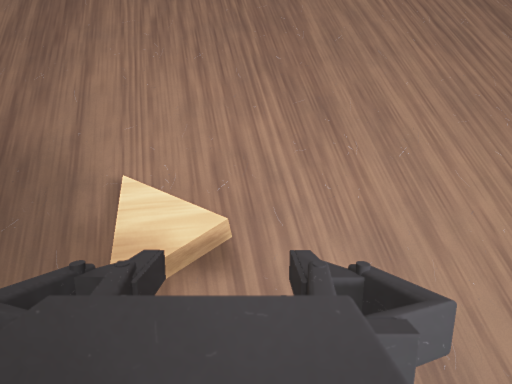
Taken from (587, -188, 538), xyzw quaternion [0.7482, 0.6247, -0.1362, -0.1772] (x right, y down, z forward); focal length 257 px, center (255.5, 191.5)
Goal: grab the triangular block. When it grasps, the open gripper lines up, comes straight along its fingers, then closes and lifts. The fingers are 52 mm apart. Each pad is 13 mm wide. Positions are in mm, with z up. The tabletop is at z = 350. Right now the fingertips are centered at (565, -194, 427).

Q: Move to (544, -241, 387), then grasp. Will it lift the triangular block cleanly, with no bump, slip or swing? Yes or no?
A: No

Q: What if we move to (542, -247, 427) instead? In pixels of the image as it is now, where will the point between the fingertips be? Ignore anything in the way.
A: (103, 233)

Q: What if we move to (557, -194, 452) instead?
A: (218, 228)

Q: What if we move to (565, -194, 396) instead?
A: (232, 274)

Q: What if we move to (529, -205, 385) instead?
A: (208, 220)
